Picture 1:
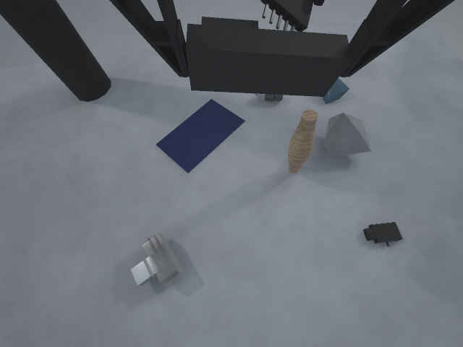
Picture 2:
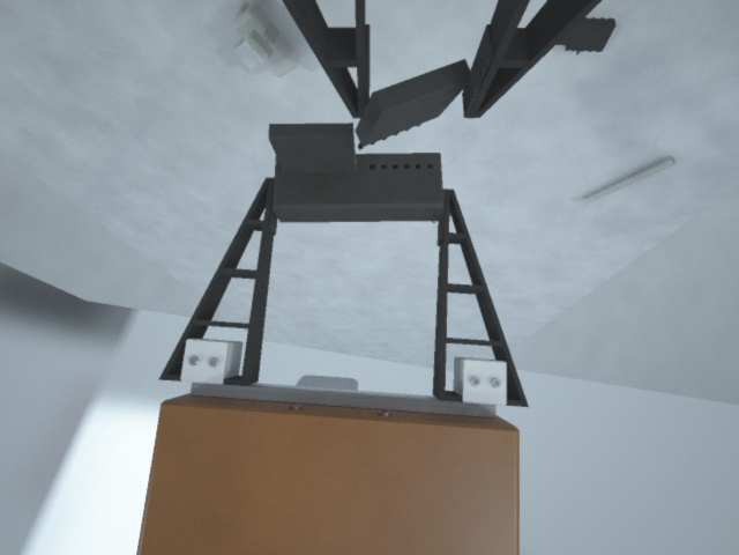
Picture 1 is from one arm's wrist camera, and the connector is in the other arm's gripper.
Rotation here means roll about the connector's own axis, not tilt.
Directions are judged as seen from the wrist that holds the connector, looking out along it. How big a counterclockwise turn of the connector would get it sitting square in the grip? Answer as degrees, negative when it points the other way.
-25.6
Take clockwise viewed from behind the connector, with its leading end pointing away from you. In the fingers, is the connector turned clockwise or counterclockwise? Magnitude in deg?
25.6° counterclockwise
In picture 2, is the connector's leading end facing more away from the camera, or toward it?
away
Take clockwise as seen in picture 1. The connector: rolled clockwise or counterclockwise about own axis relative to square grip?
clockwise
